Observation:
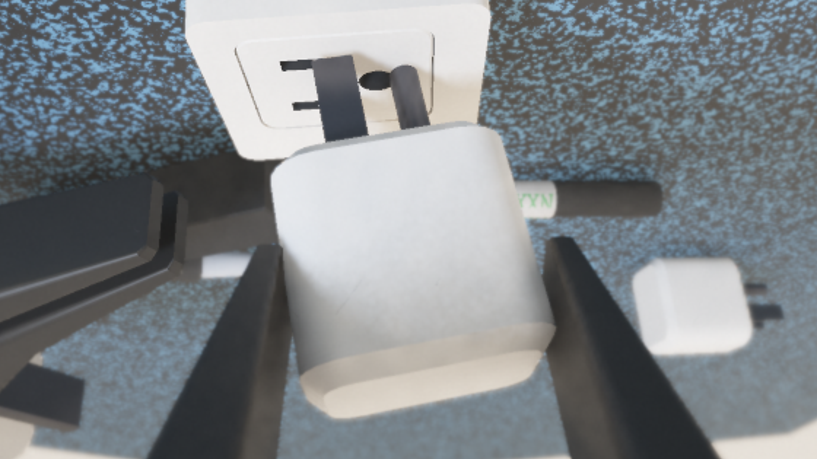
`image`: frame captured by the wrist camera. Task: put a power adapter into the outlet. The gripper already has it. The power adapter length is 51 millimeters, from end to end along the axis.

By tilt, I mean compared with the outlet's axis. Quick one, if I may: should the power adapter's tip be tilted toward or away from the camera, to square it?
Toward
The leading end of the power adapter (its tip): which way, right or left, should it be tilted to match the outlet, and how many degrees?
Right, 7°
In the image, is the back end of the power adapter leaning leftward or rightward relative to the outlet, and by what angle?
Rightward, 7°
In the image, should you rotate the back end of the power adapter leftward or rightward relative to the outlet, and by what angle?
Leftward, 7°
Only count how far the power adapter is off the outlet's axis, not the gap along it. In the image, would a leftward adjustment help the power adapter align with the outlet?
Yes
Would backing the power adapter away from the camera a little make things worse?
No
